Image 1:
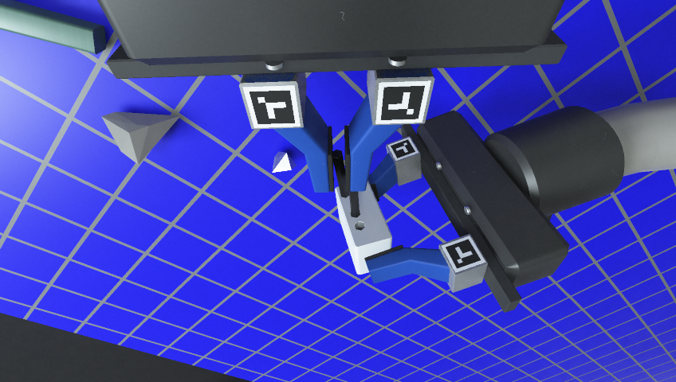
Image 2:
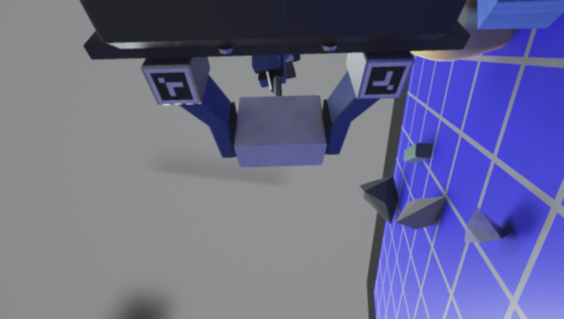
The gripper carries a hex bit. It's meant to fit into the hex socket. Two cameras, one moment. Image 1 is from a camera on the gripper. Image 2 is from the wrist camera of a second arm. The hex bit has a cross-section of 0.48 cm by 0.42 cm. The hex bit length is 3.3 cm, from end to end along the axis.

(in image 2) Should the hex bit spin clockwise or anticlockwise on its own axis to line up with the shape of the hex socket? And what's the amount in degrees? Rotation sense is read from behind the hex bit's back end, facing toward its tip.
Hard to tell from this view: probably between 11° clockwise and 17° anticlockwise. I'd look again from closer, or from another side.

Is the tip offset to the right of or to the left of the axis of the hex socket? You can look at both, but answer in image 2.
right

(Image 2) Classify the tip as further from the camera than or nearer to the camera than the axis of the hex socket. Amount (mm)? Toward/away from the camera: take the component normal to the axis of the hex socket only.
further, 4.5 mm

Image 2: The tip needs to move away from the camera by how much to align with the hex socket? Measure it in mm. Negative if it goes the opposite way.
-4.5

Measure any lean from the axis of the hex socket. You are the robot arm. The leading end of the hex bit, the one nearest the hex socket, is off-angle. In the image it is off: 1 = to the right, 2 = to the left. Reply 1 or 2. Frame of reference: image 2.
1

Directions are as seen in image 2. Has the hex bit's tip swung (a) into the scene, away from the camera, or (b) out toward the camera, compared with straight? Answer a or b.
b

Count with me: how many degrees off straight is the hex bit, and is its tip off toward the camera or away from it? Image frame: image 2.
4 degrees, toward the camera.
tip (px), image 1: [345, 194]
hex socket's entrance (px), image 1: [359, 225]
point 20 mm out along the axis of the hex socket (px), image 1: [358, 203]
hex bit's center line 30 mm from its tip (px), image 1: [337, 157]
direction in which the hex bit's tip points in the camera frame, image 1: [0.12, 0.50, 0.86]
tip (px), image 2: [274, 90]
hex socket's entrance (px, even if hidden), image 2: [263, 113]
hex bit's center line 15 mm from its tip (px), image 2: [270, 75]
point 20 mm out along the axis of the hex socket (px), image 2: [263, 87]
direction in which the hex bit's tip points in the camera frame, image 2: [0.17, 0.82, -0.55]
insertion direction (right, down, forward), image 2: [0.03, 0.86, -0.50]
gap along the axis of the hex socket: 21.6 mm
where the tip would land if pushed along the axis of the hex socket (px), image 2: [274, 118]
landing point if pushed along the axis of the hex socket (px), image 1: [347, 219]

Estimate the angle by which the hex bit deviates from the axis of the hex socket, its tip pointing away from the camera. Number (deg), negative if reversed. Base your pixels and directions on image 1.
+9

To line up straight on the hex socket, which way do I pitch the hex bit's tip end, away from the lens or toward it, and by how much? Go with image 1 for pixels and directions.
Toward the lens, 9°

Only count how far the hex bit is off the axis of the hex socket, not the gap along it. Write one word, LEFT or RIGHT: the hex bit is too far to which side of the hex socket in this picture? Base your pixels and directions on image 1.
LEFT
